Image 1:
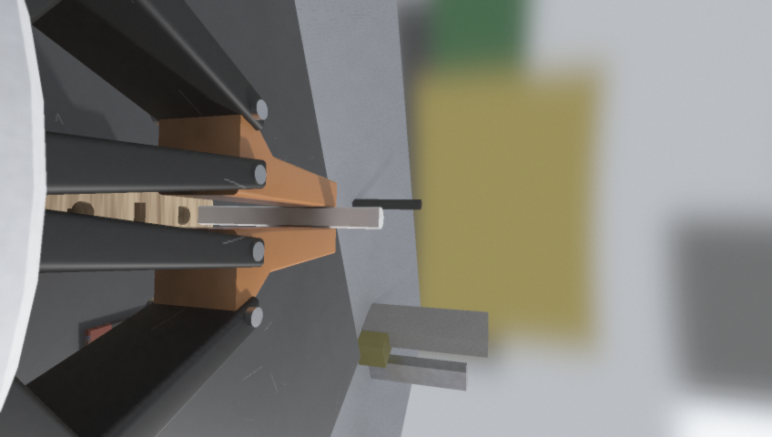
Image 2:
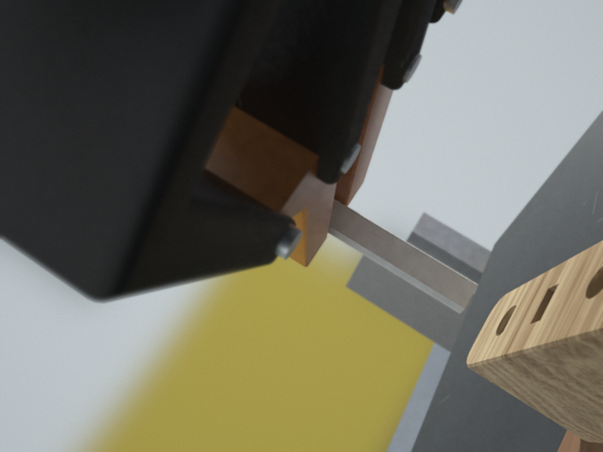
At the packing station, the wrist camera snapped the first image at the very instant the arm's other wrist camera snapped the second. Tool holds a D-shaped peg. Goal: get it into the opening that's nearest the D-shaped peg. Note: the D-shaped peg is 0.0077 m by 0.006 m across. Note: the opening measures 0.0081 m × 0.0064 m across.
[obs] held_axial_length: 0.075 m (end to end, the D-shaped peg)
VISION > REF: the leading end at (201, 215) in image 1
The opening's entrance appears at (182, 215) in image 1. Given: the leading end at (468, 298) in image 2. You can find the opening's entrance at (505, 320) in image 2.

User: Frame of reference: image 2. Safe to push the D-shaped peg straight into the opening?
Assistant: Yes. It's lined up and straight, so slide it straight in.
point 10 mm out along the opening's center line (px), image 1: (203, 215)
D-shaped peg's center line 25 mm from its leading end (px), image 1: (256, 216)
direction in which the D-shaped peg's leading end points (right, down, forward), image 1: [-0.97, -0.02, 0.26]
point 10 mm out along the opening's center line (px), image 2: (465, 296)
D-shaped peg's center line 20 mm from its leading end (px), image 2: (391, 252)
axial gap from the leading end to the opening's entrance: 9.2 mm
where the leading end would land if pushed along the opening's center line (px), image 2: (505, 321)
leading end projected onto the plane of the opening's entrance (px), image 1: (182, 214)
